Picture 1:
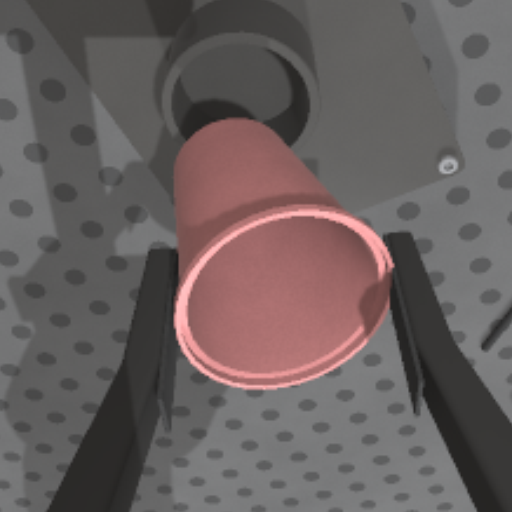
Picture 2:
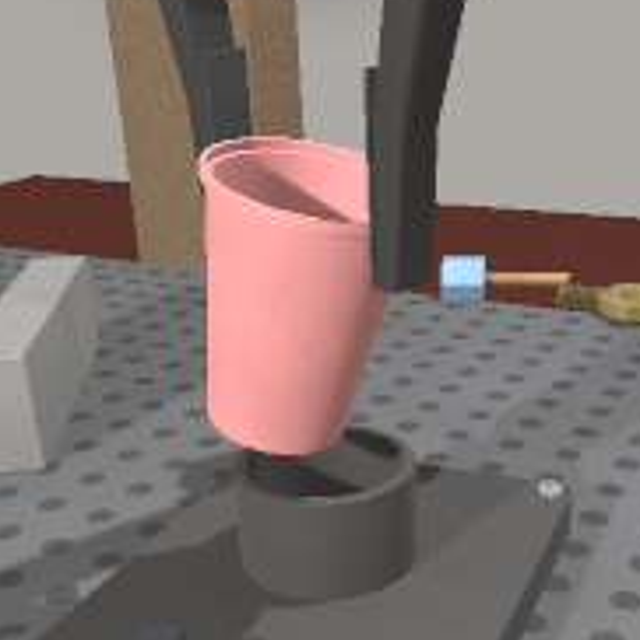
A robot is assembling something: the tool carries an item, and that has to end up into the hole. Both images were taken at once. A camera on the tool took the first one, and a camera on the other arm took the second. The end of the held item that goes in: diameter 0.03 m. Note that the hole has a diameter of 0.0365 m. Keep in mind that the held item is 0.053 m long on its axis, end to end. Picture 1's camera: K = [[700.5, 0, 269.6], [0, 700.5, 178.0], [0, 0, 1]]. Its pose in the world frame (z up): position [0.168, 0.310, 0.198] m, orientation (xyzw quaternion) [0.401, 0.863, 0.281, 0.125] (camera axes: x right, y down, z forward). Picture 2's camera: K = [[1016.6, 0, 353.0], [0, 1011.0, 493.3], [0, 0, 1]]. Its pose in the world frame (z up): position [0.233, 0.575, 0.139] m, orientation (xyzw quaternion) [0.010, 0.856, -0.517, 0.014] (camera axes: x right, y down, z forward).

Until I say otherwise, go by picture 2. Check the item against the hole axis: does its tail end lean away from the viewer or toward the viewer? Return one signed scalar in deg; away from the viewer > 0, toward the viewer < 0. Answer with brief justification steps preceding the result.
If it were straight, the item would be seen about 67° from end-on
It's seen about 59° from end-on
Its tail end leans 67 - 59 = 8° toward the viewer, so its tip points away from the viewer
Final answer: -8

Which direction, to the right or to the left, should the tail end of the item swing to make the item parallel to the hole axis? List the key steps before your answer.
Tip at [276, 415]
50 mm back along its center line: [313, 194]
If it were straight, that would be at [258, 181]
The difference has a component of 54.1 px to the right
At about 5.19 px/mm, that's 54.1 / 5.19 = 10.4 mm
Its tail end leans asin(10.4 / 50) = 12° that way, so its tip points to the left
Final answer: left

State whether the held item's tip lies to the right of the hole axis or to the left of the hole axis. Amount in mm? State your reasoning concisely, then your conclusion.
Tip at [276, 415], hole at [324, 460]
Gap along the axis ≈ 13.8 mm
Pushed straight in, it lands at [280, 471]
Its miss has a component of 44.4 px to the left
Scale that way ≈ 4.41 px/mm
Offset = 44.4 / 4.41 = 10.1 mm
Final answer: left, 10.1 mm

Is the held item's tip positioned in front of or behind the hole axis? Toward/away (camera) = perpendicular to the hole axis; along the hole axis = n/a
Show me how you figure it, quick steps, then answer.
Picture 2: tip at [276, 415], hole at [324, 460]
Picture 1: tip at [231, 171], hole at [240, 107]
Let g be the gap along the axis, d the offset away from picture 2's camera, and s the offset to the right in picture 2
s ≈ -10.1 mm
In picture 2 it looks 10.3 mm out along the axis: 0.9 g + 0.43 d + 0.01 s = 10.3
In picture 1 it looks -1.5 mm across the axis (right is positive): -0.84 d + 0.54 s = -1.5
Solving: g = 13.8 mm, d = -4.7 mm
Final answer: in front

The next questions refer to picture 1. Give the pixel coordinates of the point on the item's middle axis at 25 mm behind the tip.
[254, 225]

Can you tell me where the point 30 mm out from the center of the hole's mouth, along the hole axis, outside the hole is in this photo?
[237, 173]

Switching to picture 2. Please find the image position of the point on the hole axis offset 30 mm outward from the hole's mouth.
[317, 335]

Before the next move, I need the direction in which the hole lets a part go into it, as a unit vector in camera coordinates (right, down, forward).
[0.04, 0.88, 0.47]

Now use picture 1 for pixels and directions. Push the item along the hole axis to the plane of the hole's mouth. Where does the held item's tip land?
[233, 142]

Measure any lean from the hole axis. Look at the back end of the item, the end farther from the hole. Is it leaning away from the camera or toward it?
Toward it
